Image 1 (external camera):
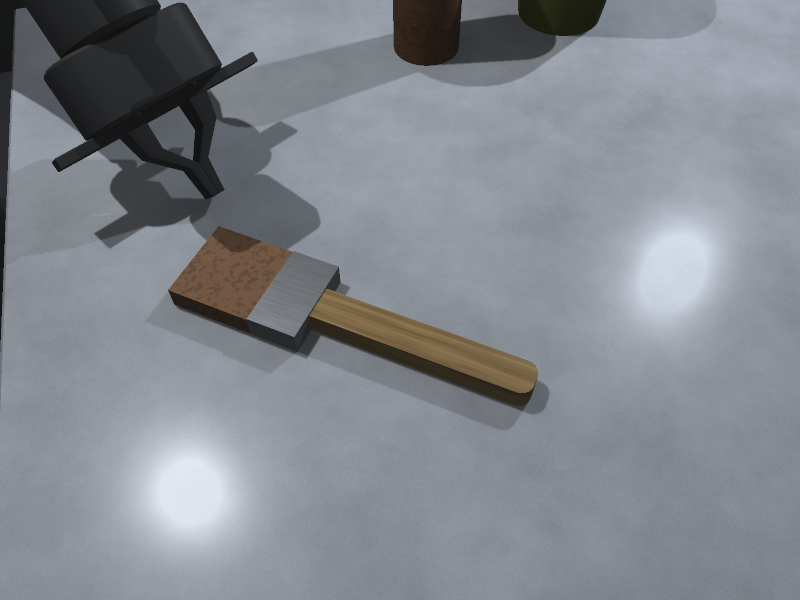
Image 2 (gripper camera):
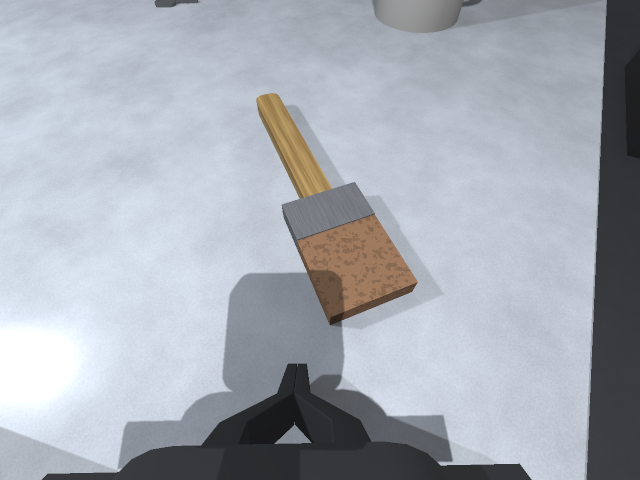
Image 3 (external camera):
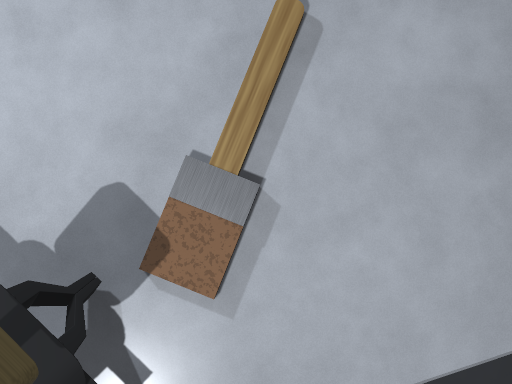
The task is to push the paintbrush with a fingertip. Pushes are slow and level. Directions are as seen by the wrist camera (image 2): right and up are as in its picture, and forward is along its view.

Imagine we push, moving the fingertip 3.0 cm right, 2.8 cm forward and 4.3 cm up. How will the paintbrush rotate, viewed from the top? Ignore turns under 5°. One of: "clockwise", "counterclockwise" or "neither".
counterclockwise
